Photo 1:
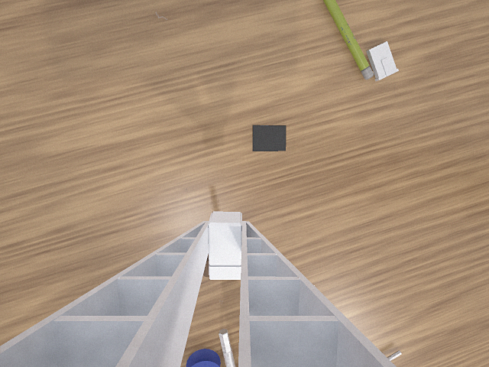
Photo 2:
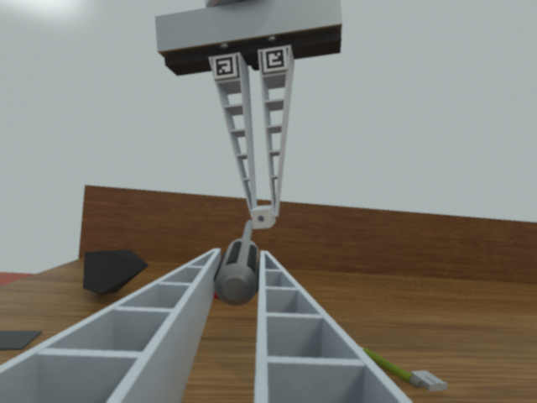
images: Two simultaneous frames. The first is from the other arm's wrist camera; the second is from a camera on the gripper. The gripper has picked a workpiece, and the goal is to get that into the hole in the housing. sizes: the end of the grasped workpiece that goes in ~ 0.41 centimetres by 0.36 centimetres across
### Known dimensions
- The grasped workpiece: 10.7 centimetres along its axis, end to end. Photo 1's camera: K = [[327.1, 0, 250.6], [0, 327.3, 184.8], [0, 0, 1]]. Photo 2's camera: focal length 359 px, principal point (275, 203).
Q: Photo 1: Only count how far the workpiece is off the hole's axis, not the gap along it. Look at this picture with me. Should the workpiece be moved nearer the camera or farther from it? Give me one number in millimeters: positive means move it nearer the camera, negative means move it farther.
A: -2 mm
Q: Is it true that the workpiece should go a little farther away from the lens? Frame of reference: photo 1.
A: Yes
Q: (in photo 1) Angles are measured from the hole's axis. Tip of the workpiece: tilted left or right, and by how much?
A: Left by 10°
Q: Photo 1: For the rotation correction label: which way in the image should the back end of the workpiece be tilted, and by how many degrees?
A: Left, 10°
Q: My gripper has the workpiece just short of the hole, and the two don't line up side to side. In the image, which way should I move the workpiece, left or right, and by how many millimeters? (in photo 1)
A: Right, 2 mm
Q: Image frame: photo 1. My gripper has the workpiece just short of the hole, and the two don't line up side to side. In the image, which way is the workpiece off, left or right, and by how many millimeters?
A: Left, 2 mm
